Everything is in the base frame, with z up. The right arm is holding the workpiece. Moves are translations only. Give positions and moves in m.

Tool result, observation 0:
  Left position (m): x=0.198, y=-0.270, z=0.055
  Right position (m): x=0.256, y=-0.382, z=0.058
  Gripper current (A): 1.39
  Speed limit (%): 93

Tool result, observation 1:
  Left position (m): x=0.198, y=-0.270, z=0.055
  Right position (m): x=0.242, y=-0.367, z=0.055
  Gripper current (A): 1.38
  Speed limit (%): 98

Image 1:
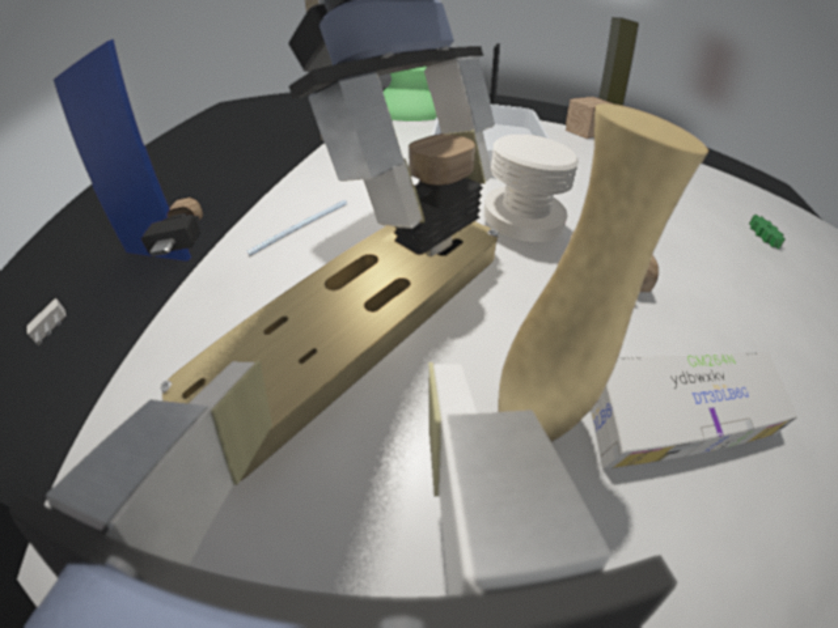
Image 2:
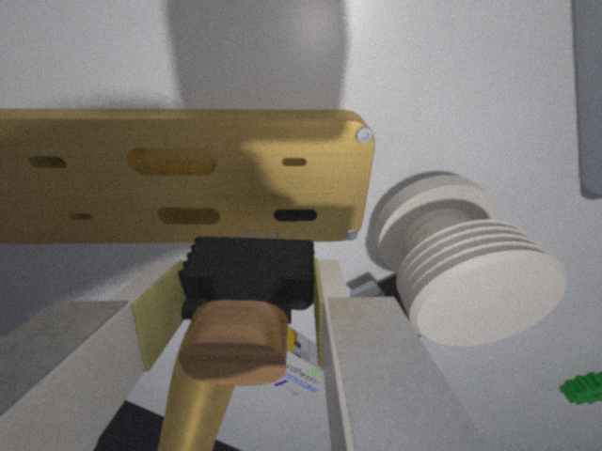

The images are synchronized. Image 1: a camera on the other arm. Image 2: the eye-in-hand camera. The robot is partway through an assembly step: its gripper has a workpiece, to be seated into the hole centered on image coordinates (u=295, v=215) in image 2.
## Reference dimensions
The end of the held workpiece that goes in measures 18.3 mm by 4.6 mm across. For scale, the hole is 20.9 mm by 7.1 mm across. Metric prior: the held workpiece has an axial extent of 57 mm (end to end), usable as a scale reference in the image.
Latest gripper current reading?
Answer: 1.38 A
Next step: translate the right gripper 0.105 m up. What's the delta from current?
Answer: x=0.000, y=0.000, z=0.105
